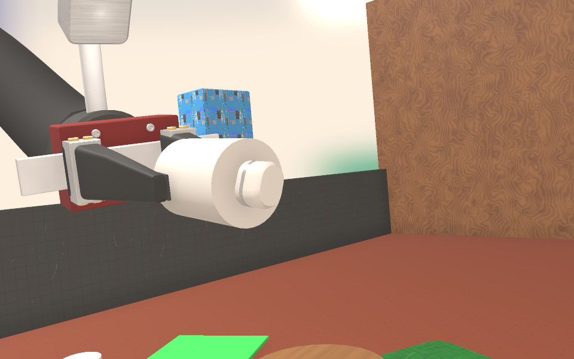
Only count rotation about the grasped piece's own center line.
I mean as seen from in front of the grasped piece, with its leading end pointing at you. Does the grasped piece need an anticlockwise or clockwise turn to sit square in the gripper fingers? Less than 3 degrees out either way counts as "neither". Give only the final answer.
anticlockwise

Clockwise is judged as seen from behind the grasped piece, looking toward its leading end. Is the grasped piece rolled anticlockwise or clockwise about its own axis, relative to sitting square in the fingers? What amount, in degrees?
anticlockwise, 20 degrees
